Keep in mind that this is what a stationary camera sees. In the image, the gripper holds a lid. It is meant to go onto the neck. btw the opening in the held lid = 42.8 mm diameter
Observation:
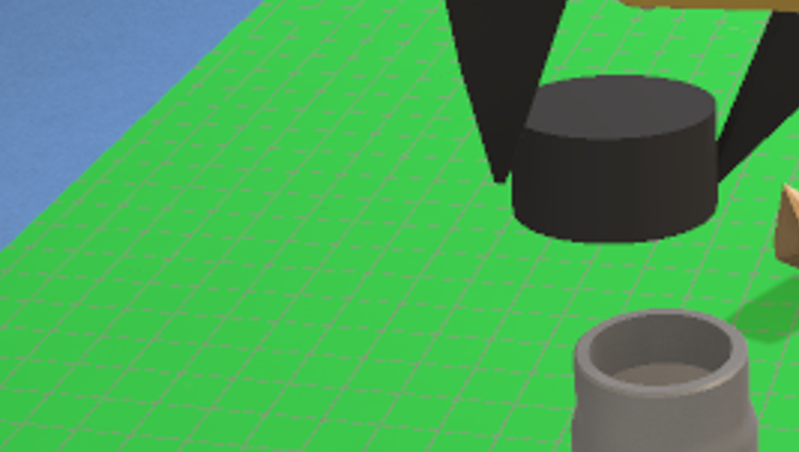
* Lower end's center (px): [614, 207]
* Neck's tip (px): [660, 348]
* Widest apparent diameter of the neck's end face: 168 px
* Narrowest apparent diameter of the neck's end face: 84 px
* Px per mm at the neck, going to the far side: 2.1
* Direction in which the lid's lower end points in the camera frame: [0.05, 0.94, 0.34]
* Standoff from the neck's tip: 37 mm
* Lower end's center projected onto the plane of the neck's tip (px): [622, 345]
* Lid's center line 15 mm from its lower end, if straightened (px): [611, 148]
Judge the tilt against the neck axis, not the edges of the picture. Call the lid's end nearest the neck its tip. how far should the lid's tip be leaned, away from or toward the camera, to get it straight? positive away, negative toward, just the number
+5.6°
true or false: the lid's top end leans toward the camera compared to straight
false
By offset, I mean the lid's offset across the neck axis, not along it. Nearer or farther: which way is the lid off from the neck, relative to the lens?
Farther
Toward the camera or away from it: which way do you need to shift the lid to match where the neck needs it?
Toward
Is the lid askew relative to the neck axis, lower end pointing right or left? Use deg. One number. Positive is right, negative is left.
-1.7
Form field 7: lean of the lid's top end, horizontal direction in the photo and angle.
Right, 1.7°
